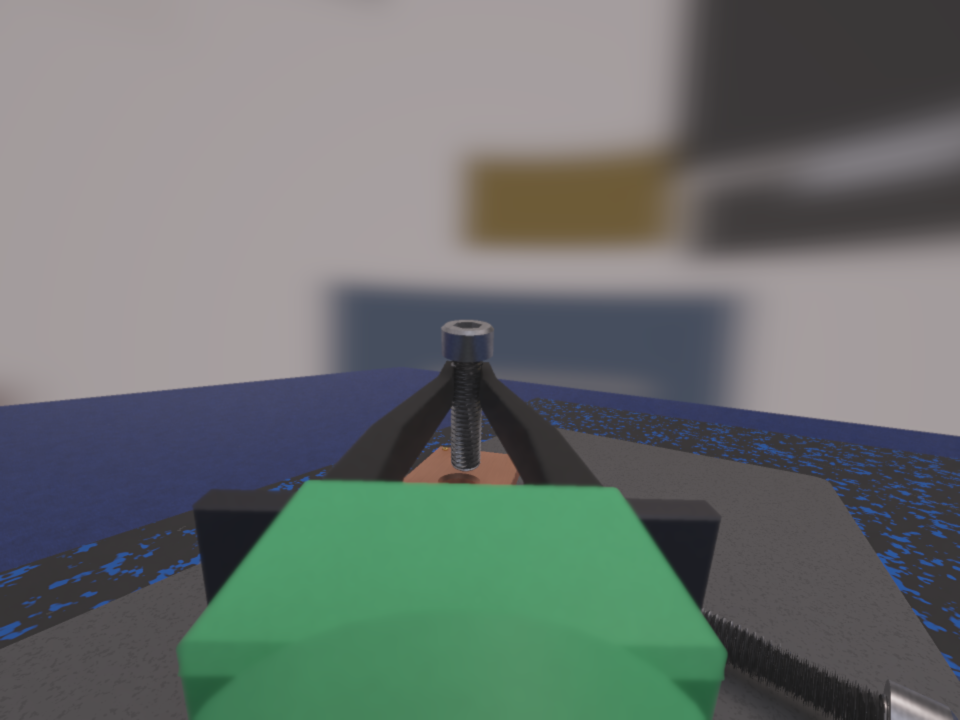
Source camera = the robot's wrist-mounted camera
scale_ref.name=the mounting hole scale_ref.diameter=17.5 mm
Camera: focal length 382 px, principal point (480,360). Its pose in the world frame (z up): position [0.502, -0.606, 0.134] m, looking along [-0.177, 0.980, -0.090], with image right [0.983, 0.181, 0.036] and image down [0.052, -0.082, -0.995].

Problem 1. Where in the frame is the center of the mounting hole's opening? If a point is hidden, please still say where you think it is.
(459,481)
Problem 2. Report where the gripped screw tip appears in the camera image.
(465,463)
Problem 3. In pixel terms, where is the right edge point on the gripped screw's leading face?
(479,463)
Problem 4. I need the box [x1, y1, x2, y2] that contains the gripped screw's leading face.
[452, 455, 479, 471]
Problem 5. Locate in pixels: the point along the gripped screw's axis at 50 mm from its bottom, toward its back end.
(467,375)
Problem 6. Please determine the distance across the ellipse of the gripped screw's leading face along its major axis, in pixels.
27 px
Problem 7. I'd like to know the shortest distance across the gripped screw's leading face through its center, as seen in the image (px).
16 px
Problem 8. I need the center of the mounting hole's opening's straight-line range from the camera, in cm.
20.3 cm
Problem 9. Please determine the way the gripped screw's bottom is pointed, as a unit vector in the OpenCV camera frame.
[-0.03, 0.95, 0.32]
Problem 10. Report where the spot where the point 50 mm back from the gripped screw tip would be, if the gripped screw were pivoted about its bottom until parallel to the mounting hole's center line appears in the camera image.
(468,370)
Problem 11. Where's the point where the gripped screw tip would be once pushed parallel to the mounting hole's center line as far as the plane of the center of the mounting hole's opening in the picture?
(465,473)
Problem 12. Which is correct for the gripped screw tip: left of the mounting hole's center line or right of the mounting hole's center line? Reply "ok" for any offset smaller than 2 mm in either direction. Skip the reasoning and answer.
Right
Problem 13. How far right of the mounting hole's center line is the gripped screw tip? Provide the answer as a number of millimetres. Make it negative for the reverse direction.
3
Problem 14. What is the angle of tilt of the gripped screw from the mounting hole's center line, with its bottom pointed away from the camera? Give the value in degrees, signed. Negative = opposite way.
14
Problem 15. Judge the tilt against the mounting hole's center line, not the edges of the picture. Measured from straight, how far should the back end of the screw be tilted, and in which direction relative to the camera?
14°, away from the camera
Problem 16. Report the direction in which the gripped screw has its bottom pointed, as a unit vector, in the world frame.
[-0.03, 0.23, -0.97]
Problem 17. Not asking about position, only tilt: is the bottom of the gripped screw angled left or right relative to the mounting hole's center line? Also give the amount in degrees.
Right, 1°
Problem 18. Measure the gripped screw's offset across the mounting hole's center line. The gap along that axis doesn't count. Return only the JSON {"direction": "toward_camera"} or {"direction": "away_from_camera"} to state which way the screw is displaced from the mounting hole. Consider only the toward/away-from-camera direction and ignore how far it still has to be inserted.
{"direction": "away_from_camera"}
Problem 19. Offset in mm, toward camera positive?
-11 mm
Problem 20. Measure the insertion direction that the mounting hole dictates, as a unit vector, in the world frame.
[0.00, 0.00, -1.00]
